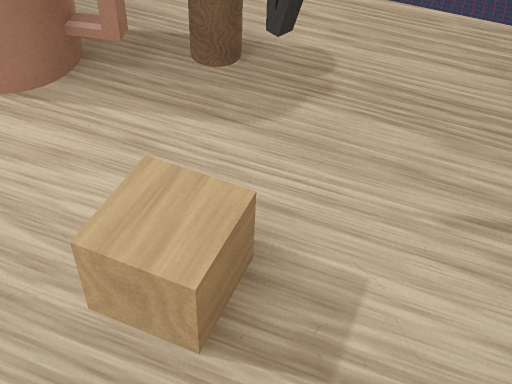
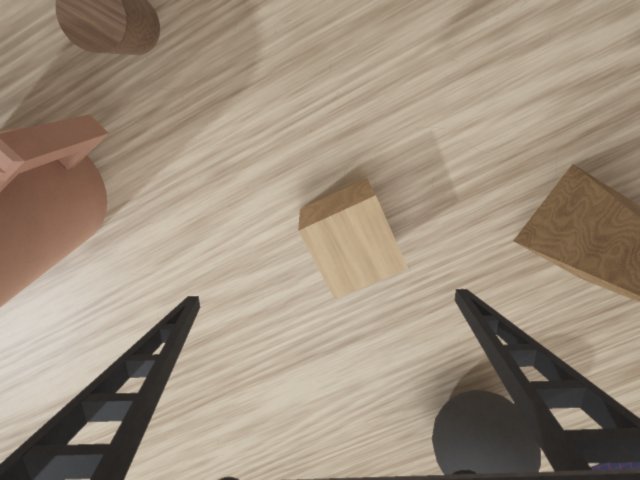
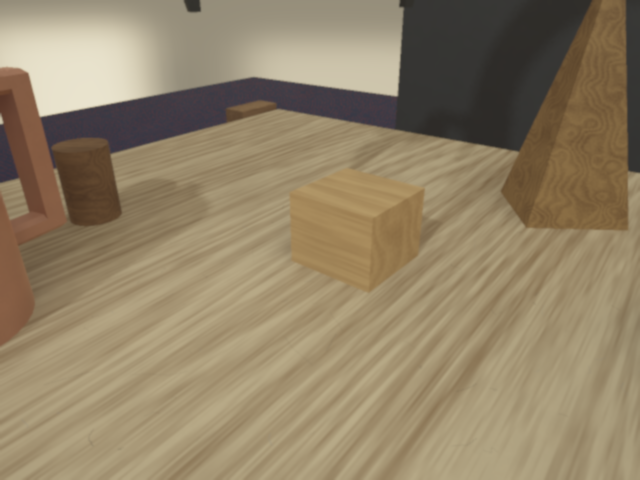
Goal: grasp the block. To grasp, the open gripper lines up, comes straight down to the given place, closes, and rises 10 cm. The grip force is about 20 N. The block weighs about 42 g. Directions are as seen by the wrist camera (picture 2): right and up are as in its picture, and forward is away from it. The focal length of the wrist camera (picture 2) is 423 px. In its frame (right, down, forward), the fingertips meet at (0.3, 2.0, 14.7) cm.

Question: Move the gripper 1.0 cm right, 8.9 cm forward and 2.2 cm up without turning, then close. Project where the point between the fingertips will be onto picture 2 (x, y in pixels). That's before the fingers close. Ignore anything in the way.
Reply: (342, 236)

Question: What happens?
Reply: It's held firmly, and lifts cleanly.

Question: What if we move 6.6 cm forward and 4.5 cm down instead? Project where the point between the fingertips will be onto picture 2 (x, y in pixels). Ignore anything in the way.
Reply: (325, 368)

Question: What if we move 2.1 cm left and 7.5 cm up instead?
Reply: (267, 82)

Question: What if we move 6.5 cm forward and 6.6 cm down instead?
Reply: (325, 411)

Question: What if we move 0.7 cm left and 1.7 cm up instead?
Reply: (308, 247)
